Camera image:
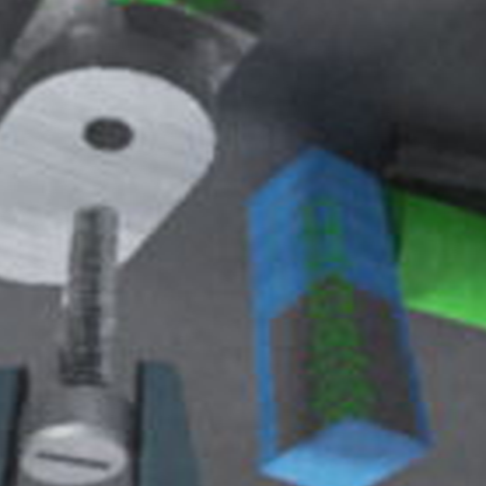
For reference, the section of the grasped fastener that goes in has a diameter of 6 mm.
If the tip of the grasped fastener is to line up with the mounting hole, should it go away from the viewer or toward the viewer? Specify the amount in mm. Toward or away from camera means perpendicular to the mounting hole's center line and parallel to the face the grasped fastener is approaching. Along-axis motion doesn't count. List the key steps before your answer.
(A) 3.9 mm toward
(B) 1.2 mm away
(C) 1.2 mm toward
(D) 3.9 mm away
Leading end at (96, 217), mounting hole at (108, 134)
Gap along the axis ≈ 16.2 mm
Pushed straight in, it lands at (109, 116)
Its miss has a component of 18.8 px toward the viewer
Scale that way ≈ 4.78 px/mm
Offset = 18.8 / 4.78 = 3.9 mm
Answer: D
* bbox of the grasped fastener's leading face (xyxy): [72, 202, 119, 231]
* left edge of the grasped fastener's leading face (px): (72, 216)
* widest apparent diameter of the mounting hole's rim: 53 px
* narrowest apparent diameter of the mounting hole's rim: 35 px
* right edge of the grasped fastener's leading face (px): (119, 218)
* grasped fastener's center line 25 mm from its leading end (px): (76, 440)
